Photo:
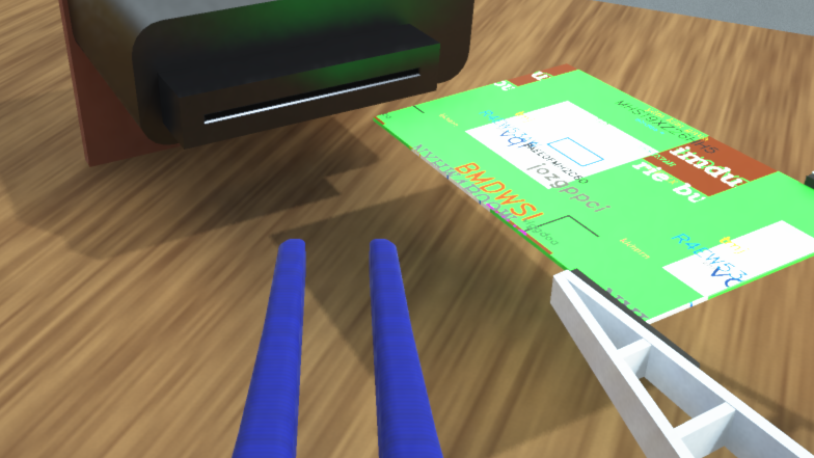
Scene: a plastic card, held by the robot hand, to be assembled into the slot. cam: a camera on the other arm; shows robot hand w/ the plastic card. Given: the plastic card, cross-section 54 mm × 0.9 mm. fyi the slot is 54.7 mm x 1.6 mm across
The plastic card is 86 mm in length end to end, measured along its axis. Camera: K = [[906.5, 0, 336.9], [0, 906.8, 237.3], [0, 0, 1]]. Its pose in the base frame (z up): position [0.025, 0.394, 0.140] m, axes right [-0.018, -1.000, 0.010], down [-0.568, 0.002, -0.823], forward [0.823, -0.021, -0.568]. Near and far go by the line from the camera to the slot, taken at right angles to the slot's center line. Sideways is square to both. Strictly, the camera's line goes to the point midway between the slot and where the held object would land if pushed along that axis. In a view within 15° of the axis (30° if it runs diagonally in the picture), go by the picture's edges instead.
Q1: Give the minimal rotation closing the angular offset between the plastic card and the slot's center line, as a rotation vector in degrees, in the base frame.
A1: [1, -2, 2]

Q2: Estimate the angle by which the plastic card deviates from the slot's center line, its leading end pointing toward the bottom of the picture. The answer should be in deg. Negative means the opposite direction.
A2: 1.1

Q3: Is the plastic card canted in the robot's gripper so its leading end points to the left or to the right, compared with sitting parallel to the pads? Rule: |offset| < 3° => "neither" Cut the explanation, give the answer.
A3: neither

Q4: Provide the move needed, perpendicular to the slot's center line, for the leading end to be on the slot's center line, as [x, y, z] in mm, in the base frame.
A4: [-16.1, 31.7, 2.1]

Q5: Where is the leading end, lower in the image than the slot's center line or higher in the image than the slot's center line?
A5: Higher

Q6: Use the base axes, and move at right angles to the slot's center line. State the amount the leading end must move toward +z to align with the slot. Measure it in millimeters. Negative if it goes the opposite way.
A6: 2.1

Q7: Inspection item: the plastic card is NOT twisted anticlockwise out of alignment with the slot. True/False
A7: False

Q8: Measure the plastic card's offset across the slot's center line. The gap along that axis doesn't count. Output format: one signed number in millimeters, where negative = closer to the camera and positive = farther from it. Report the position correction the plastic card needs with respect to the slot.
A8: -28.0

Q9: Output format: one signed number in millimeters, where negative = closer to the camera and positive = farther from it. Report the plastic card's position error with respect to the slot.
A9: 28.0

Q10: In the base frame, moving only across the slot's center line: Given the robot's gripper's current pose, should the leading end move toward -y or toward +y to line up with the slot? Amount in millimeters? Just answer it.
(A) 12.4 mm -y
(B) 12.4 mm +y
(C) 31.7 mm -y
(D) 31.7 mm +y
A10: D

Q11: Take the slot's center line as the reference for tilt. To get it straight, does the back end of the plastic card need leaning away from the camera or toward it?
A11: Away from the camera

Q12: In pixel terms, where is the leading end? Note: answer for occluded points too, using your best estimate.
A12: (473, 90)

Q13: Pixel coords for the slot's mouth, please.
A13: (318, 93)

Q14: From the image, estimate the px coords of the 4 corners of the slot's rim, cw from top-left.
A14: (208, 114), (417, 69), (416, 75), (209, 121)

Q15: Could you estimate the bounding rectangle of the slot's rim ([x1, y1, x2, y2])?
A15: [208, 69, 417, 121]

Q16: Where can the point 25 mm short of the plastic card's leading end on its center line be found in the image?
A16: (538, 131)

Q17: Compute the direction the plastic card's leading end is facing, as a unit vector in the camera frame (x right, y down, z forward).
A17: [-0.45, -0.47, 0.76]

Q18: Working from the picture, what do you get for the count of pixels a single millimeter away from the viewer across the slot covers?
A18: 3.6

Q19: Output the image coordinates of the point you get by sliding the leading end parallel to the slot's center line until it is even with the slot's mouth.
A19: (447, 73)

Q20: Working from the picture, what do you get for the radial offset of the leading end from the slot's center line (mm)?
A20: 35.6
